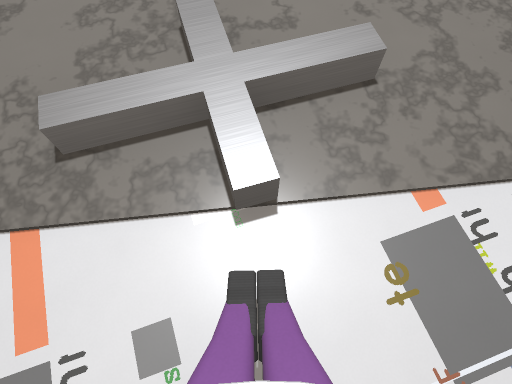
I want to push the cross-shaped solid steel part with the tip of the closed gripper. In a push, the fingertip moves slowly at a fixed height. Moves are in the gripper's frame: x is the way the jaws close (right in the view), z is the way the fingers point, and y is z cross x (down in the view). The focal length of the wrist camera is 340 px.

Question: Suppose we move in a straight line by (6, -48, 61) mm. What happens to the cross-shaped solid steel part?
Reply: It slides, and turns counterclockwise by about 15° (seen from above).
